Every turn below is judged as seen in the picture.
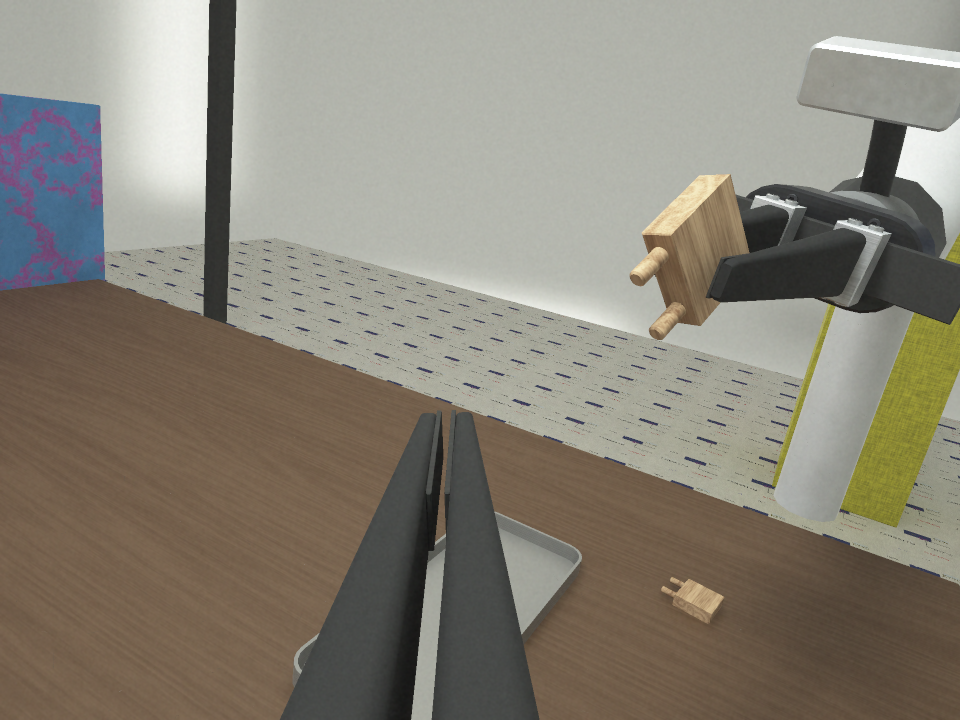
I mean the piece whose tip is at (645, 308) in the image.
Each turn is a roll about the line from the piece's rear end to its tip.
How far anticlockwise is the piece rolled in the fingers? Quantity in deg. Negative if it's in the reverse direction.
+20
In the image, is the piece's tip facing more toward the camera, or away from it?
Toward
